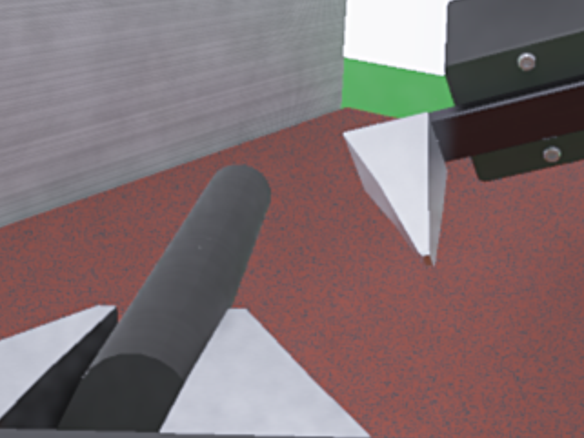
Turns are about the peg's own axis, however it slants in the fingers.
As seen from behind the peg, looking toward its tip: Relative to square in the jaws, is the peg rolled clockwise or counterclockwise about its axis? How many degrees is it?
Clockwise, 26 degrees
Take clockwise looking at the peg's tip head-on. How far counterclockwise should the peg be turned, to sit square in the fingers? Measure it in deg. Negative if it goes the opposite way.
-26
